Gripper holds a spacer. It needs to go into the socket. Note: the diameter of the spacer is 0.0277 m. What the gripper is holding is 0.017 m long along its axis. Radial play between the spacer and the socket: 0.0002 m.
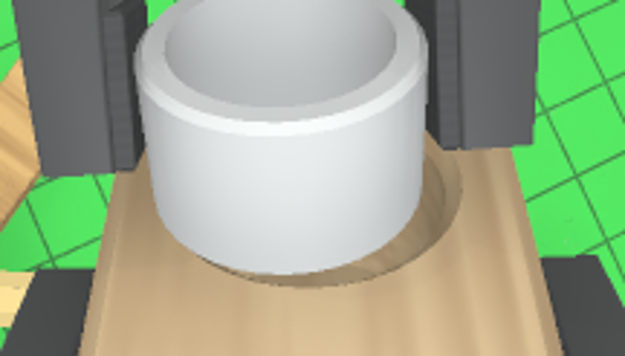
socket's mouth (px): (310, 179)
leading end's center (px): (287, 179)
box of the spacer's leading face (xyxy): [154, 101, 421, 274]
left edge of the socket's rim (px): (176, 183)
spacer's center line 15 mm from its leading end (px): (281, 57)
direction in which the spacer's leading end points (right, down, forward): [0.02, 0.79, 0.61]
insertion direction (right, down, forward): [0.01, 0.79, 0.61]
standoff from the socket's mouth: 0.2 mm
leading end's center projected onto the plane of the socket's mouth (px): (287, 181)
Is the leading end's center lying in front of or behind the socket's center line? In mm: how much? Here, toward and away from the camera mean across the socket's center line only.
in front, 0.2 mm
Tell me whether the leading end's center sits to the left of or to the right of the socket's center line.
left
